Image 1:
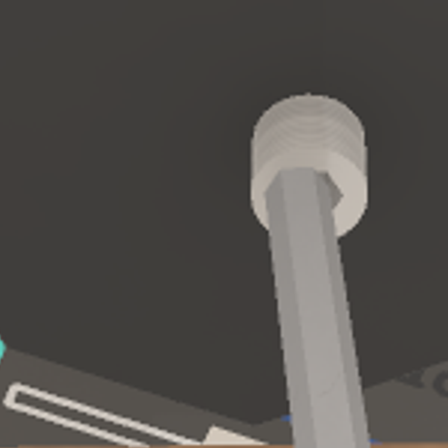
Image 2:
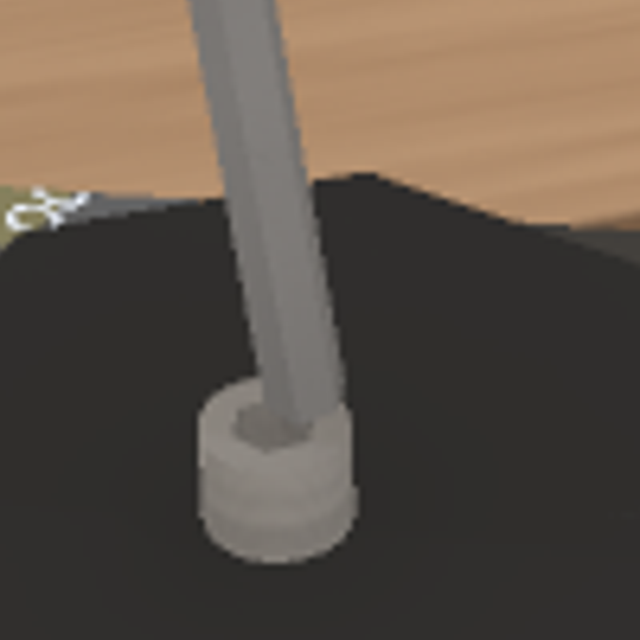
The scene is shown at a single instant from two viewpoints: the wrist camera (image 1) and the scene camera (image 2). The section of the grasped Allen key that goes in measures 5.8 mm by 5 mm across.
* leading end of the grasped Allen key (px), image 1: (296, 187)
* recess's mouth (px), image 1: (309, 195)
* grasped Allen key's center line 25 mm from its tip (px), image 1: (326, 406)
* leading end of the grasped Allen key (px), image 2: (305, 399)
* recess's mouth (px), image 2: (274, 424)
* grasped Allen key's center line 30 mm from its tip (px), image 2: (245, 71)
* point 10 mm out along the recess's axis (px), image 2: (268, 310)
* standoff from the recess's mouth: 1.5 mm
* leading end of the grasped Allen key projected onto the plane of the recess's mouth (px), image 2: (306, 416)
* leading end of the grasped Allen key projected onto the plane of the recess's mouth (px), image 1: (296, 176)

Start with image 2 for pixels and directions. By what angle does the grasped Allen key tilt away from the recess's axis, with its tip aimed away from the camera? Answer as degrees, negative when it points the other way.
5

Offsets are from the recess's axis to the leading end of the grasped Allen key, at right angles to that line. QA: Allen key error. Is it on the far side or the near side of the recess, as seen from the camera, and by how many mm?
Far side, 0.7 mm

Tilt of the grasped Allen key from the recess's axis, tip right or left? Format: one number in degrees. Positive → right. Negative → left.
6
